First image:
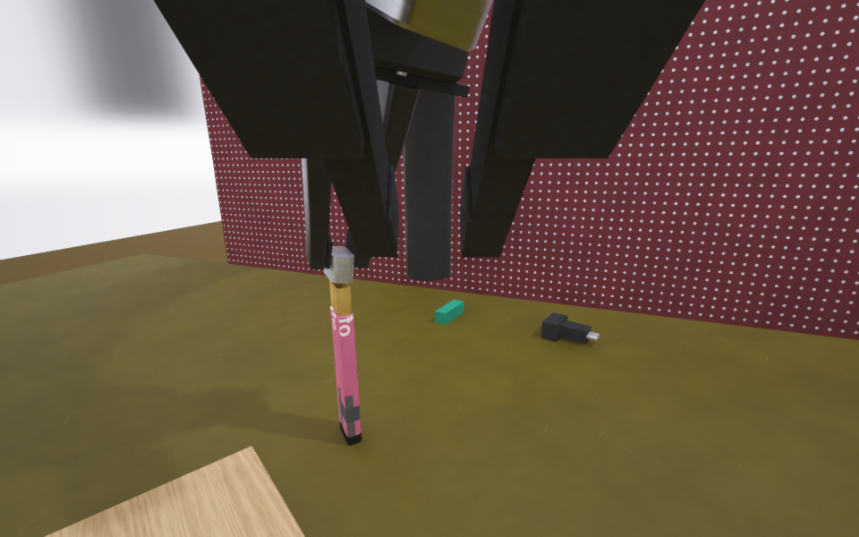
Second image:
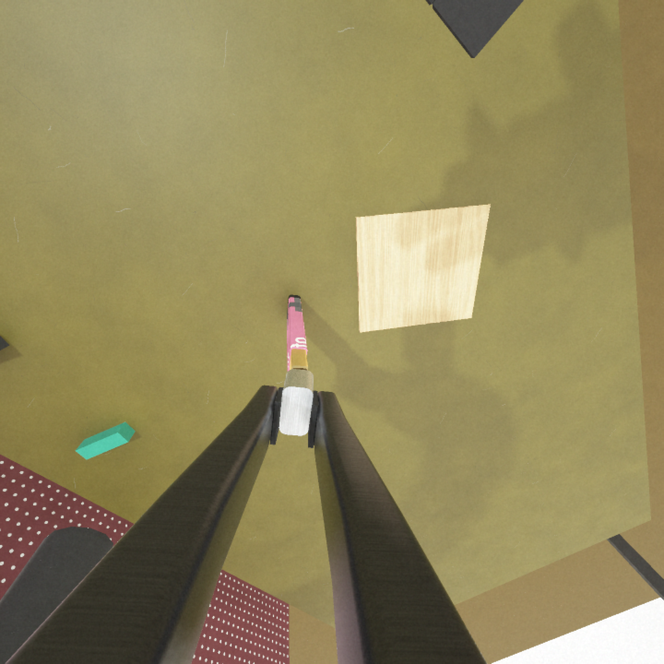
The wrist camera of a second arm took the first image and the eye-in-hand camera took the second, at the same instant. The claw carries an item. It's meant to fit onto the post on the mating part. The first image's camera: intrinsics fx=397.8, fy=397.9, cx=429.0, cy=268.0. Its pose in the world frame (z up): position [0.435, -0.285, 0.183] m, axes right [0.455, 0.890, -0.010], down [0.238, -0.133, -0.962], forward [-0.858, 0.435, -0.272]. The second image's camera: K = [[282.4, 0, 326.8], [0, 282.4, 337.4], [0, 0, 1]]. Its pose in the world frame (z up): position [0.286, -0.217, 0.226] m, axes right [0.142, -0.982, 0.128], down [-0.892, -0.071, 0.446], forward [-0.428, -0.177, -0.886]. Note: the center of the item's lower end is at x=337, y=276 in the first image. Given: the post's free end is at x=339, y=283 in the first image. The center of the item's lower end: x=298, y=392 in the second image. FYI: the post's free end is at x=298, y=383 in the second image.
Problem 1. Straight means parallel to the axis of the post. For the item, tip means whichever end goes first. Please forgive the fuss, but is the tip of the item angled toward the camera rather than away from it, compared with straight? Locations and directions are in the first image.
No

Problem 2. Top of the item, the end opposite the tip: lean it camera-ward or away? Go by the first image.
Away

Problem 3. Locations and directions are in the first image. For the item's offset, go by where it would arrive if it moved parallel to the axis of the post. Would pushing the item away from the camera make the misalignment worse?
Yes

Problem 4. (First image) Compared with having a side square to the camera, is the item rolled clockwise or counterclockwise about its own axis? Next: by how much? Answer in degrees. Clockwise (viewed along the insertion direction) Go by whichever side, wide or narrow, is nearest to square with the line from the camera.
16° counterclockwise

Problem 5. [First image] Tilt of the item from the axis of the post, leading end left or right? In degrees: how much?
7° left

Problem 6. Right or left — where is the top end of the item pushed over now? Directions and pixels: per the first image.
It is pushed over to the right.
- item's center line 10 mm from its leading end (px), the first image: x=338, y=260
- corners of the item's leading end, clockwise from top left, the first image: x=322, y=270, x=342, y=269, x=354, y=282, x=332, y=284
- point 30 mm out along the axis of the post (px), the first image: x=335, y=235
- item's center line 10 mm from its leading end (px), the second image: x=296, y=404
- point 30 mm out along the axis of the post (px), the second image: x=300, y=426
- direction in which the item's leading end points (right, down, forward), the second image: [-0.03, -0.38, 0.93]
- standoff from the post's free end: 0.40 cm
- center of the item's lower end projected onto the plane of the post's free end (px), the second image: x=297, y=387
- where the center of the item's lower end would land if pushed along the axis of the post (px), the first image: x=338, y=282
